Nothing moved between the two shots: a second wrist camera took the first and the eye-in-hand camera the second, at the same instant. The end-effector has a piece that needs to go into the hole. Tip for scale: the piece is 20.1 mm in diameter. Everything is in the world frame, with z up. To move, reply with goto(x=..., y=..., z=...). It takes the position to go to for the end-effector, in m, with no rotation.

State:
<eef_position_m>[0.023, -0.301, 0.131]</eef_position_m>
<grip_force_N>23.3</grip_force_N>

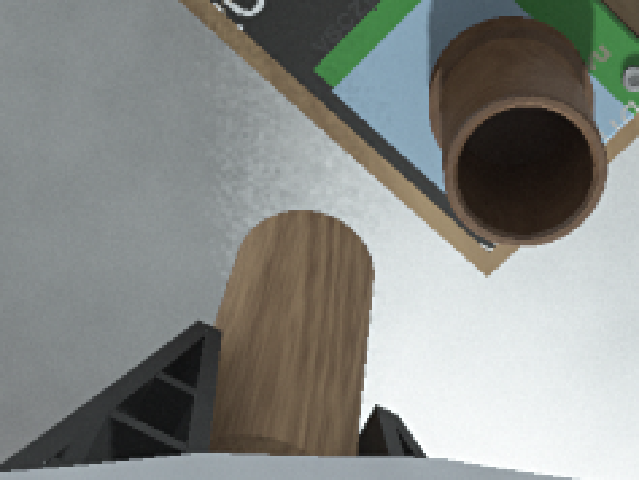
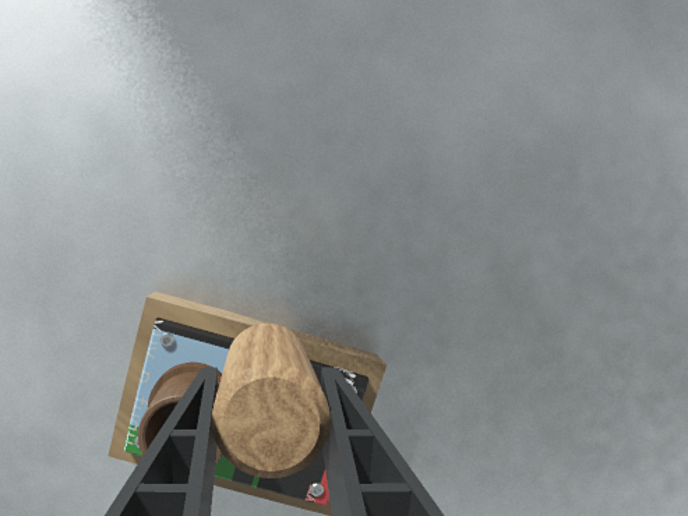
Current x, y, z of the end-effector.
[0.023, -0.301, 0.131]

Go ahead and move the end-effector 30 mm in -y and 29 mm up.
goto(x=0.023, y=-0.331, z=0.160)
